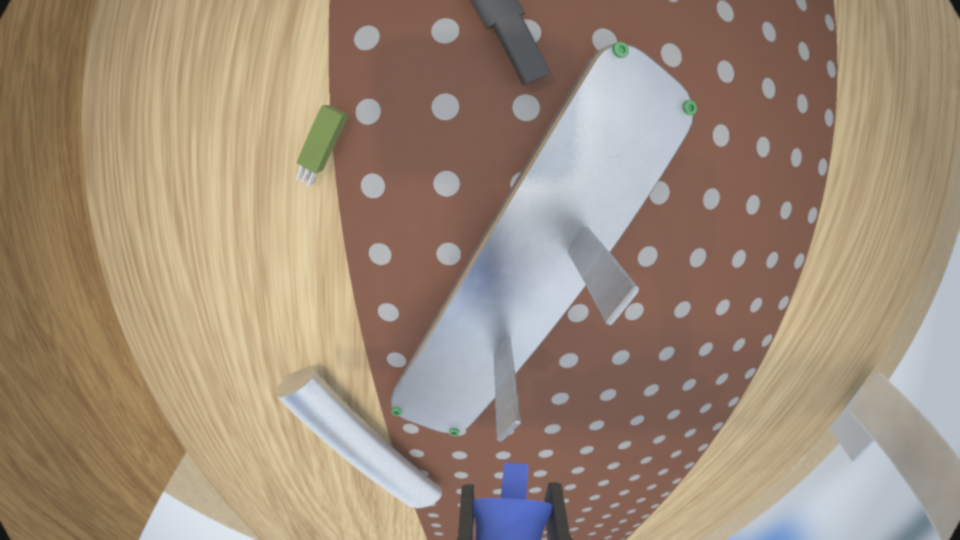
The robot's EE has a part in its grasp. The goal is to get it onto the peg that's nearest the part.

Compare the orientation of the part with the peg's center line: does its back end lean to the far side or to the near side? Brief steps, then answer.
If it were straight, the part would be seen about 61° from end-on
It's seen about 73° from end-on
Its back end leans 73 - 61 = 12° to the far side, so its leading end points to the near side
Answer: far side
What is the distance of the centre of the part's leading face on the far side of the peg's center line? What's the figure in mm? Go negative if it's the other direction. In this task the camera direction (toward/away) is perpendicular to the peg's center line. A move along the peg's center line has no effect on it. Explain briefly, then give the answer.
Leading end at (514, 470), peg at (508, 432)
Gap along the axis ≈ 10.7 mm
Pushed straight on, it lands at (512, 442)
Its miss has a component of 10.3 px to the far side
Scale that way ≈ 1.77 px/mm
Offset = 10.3 / 1.77 = 5.8 mm
Answer: 5.8
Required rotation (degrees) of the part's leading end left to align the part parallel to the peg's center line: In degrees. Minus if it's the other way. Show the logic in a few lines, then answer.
Leading end at (514, 470)
20 mm back along its center line: (509, 534)
If it were straight, that would be at (519, 531)
The difference has a component of 10.5 px left
At about 3.76 px/mm, that's 10.5 / 3.76 = 2.8 mm
Its back end leans asin(2.8 / 20) = 8° that way, so its leading end points right
Answer: 8
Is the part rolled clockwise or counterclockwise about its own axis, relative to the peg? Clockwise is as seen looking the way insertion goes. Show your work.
Across its leading end, its midline runs from (503, 470) to (525, 471)
Matched to the peg, that would run from (505, 468) to (523, 472)
So it's rolled about 30° counterclockwise
Answer: counterclockwise
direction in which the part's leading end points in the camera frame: [0.12, -0.63, 0.77]
